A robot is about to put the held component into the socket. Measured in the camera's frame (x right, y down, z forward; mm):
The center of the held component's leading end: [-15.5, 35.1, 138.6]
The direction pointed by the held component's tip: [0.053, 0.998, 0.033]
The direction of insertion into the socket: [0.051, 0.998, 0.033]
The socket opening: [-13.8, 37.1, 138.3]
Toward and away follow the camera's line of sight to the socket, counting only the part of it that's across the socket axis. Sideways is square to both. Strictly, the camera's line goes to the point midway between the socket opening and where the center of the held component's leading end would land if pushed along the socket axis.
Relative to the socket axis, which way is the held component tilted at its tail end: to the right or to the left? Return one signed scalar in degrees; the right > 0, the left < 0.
-0.1
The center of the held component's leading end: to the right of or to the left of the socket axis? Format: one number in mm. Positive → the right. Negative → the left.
-1.6
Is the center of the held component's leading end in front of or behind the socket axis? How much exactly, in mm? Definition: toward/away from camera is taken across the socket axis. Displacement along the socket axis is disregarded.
behind, 0.6 mm
